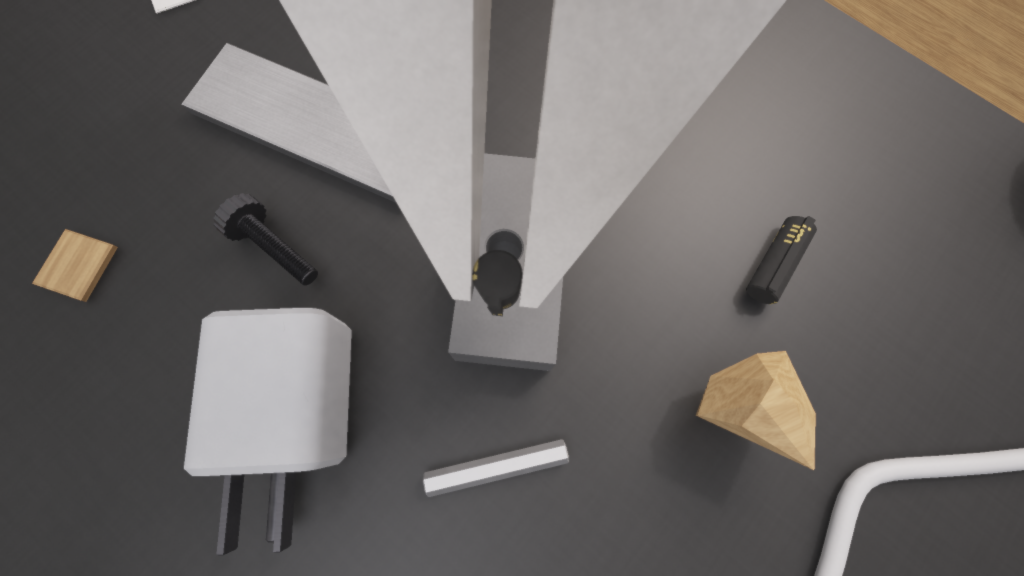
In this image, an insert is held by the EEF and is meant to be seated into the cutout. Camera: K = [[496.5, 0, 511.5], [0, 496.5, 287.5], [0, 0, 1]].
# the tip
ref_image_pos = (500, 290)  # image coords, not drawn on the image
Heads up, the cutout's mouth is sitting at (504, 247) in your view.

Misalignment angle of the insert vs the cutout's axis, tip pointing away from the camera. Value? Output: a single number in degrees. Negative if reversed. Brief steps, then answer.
Tip at (500, 290)
20 mm back along its center line: (498, 279)
If it were straight, that would be at (499, 263)
The difference has a component of 15.4 px towards the camera
At about 4.8 px/mm, that's 15.4 / 4.8 = 3.2 mm
Its upper end leans asin(3.2 / 20) = 9° that way, so its tip points away from the camera
=> 9
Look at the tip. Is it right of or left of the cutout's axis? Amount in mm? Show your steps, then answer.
Tip at (500, 290), cutout at (504, 247)
Gap along the axis ≈ 15.5 mm
Pushed straight in, it lands at (501, 305)
Its miss has a component of 4.3 px left
Scale that way ≈ 3.66 px/mm
Offset = 4.3 / 3.66 = 1.2 mm
=> Left, 1.2 mm
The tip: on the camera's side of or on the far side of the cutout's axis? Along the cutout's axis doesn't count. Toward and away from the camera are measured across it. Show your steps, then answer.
Tip at (500, 290), cutout at (504, 247)
Gap along the axis ≈ 15.5 mm
Pushed straight in, it lands at (501, 305)
Its miss has a component of 57.7 px towards the camera
Scale that way ≈ 3.51 px/mm
Offset = 57.7 / 3.51 = 16.4 mm
=> Camera's side
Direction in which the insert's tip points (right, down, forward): [0.00, 0.11, 0.99]
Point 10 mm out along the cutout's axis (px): (503, 234)
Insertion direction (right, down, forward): [-0.01, 0.27, 0.96]
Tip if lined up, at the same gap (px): (503, 225)
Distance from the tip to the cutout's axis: 16.5 mm
